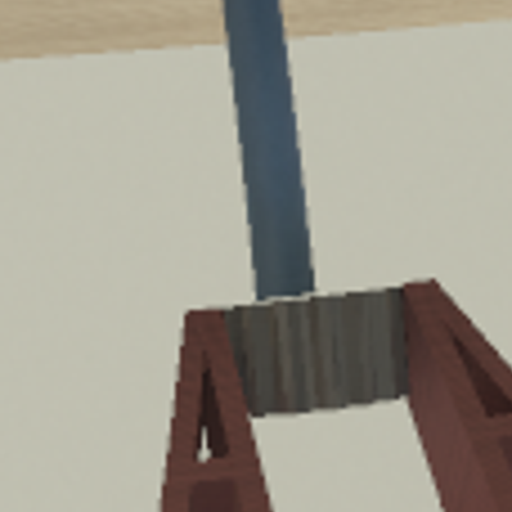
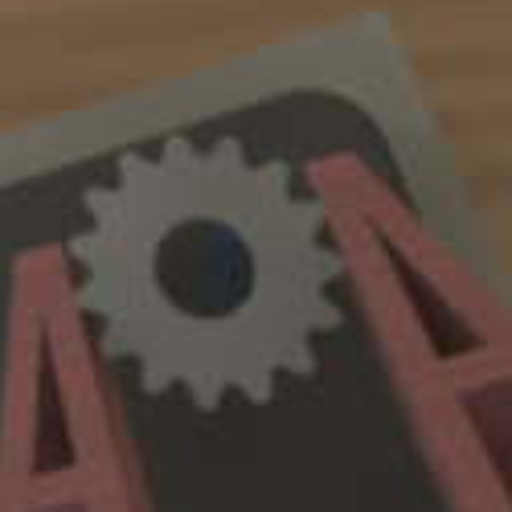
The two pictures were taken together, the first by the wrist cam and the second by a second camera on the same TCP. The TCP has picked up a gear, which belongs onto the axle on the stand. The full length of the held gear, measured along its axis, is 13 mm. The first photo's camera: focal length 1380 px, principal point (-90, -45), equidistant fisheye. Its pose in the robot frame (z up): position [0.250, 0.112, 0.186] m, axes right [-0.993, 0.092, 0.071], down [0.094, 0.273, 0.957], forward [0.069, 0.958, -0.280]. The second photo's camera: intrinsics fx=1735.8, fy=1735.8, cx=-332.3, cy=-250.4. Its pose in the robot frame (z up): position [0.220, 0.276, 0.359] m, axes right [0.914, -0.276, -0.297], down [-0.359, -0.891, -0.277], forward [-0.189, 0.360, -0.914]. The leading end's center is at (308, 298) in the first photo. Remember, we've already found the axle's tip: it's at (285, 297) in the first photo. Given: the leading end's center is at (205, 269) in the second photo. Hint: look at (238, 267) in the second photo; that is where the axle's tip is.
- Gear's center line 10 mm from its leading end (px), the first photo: (315, 381)
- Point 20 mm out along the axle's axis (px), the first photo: (300, 463)
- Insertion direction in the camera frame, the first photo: [-0.07, -0.96, 0.28]
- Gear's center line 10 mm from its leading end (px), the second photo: (204, 268)
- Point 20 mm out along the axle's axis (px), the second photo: (238, 266)
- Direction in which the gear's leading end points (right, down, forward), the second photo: [0.29, 0.28, 0.91]
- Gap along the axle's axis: 0.5 mm
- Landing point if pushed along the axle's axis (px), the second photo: (205, 269)
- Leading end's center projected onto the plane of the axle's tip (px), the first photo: (307, 294)
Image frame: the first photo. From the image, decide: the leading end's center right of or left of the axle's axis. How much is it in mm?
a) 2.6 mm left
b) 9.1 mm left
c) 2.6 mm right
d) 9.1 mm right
c
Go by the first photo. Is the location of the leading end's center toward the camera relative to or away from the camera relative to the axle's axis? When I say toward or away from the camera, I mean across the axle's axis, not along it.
Away
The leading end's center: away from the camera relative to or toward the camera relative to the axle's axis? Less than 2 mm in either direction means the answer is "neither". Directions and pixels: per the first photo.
neither
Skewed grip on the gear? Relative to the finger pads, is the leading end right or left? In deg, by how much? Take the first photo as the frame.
Right, 0.7°
